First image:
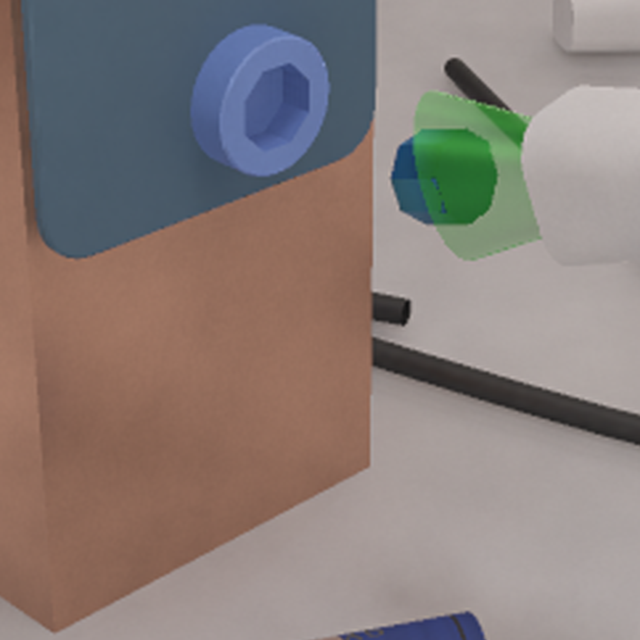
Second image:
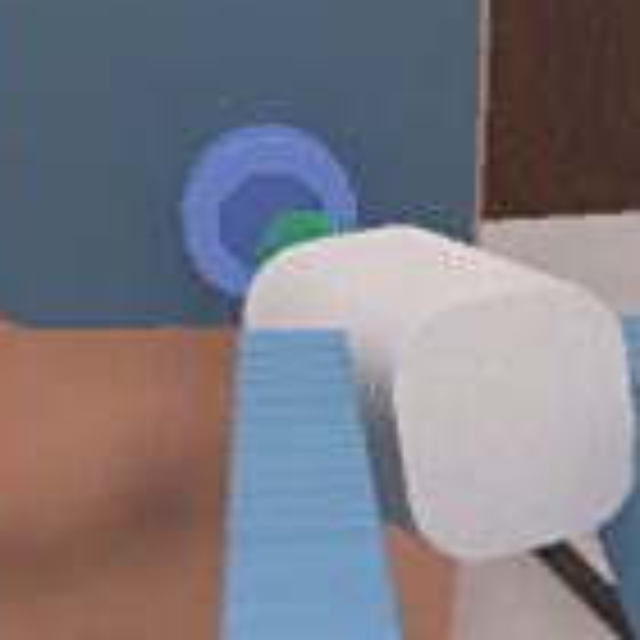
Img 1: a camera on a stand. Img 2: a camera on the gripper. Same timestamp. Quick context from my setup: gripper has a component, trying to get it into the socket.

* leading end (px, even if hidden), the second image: [301, 326]
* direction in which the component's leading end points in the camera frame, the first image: [-0.77, -0.01, 0.63]
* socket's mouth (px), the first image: [277, 107]
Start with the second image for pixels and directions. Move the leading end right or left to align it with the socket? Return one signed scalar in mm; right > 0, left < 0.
0.5
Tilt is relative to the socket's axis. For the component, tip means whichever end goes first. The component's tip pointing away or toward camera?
away
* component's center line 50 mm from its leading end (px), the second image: [434, 386]
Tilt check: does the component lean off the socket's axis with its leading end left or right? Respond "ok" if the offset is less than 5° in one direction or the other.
left
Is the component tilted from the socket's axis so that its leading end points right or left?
left
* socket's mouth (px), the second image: [271, 222]
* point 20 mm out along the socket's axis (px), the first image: [367, 144]
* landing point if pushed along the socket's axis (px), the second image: [271, 234]
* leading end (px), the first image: [420, 177]
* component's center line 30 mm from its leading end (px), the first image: [581, 175]
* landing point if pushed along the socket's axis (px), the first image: [277, 117]
